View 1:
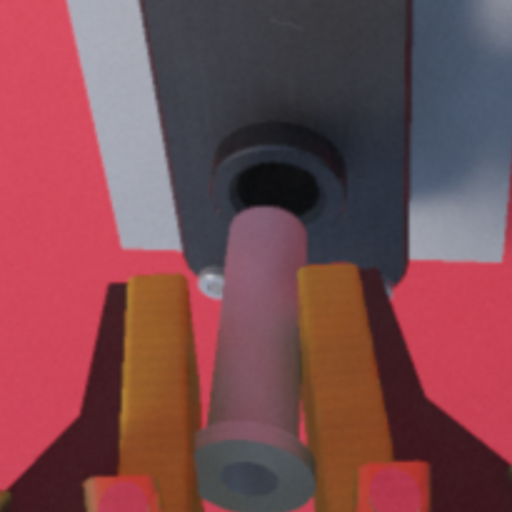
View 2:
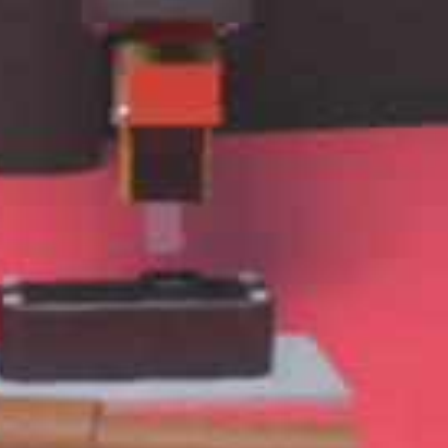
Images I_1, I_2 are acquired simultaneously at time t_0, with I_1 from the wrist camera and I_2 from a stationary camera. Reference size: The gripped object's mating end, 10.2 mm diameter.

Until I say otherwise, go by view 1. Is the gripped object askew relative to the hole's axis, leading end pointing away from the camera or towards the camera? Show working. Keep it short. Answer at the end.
Leading end at x=267, y=234
30 mm back along its center line: x=251, y=456
If it were straight, that would be at x=251, y=463
The difference has a component of 6.7 px towards the camera
At about 4.98 px/mm, that's 6.7 / 4.98 = 1.3 mm
Its tail end leans asin(1.3 / 30) = 2° that way, so its leading end points away from the camera
=> away
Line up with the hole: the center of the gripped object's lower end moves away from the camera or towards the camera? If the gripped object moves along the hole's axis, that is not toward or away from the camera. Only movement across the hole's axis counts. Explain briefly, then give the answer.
View 1: leading end at x=267, y=234, hole at x=277, y=196
View 2: leading end at x=164, y=249, hole at x=171, y=275
Let g be the gap along the axis, d the offset away from view 1's camera, and s the offset to the right in view 1
s ≈ -0.9 mm
In view 1 it looks 4.9 mm out along the axis: 0.76 g + 0.65 d = 4.9
In view 2 it looks -2.2 mm across the axis (right is positive): 1.0 d = -2.2
Solving: g = 8.3 mm, d = -2.2 mm
=> away
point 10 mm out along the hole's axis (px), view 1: x=273, y=255
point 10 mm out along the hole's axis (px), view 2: x=171, y=243
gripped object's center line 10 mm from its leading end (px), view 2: x=163, y=216
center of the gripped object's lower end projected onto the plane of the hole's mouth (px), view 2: x=164, y=275
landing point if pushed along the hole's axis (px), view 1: x=271, y=185
